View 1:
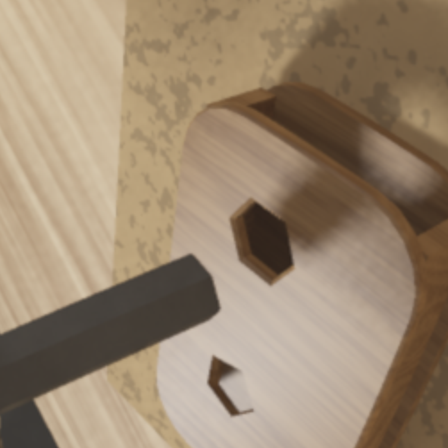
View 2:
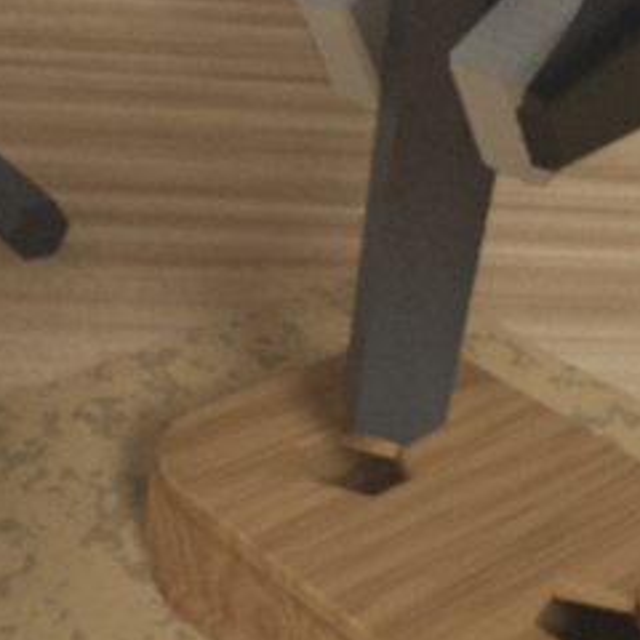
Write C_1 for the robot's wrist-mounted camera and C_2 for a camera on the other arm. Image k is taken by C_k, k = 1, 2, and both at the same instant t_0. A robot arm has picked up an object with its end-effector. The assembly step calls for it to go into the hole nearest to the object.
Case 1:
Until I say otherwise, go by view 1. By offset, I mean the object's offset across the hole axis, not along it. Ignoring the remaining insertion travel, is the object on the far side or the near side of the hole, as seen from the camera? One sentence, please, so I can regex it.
It is on the far side.
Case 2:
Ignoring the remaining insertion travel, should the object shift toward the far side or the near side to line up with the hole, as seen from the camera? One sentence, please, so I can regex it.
It should shift toward the near side.
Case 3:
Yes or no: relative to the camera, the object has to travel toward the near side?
Yes
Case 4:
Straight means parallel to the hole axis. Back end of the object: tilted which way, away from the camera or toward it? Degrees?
Away from the camera, 12°
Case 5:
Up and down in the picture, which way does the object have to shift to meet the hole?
Up
